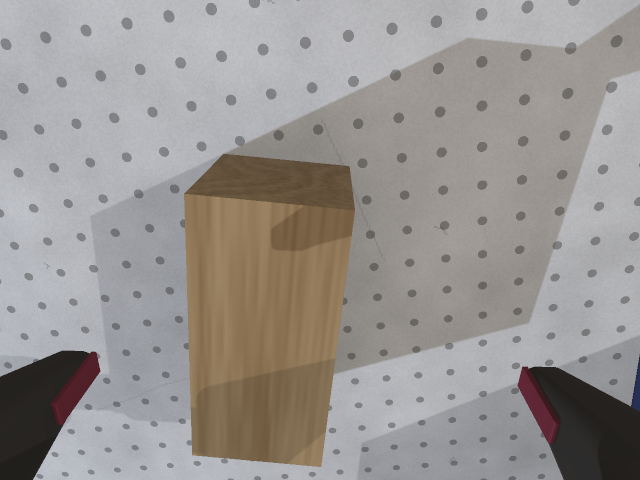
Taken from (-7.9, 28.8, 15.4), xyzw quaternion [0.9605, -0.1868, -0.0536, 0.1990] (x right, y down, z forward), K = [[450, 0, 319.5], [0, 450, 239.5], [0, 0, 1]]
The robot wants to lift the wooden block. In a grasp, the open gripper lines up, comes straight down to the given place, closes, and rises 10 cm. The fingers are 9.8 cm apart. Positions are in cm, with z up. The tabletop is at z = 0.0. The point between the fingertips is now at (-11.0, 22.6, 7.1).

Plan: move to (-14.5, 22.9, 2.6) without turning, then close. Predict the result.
It's held firmly, and lifts cleanly.

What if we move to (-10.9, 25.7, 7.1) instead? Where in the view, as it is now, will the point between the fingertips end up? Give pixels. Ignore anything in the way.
(254, 257)

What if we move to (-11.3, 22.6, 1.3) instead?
(309, 263)

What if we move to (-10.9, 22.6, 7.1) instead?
(313, 366)

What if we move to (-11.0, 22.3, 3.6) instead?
(317, 300)

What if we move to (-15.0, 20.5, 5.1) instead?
(218, 413)

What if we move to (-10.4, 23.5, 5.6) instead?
(320, 297)

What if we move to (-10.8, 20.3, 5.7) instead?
(351, 396)
